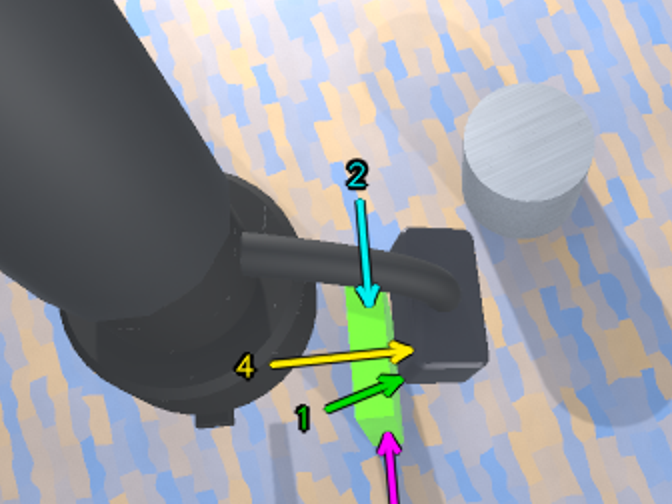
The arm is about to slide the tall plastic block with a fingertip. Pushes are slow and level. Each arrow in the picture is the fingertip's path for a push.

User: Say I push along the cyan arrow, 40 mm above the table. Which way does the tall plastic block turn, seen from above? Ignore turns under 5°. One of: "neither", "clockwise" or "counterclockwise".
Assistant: neither
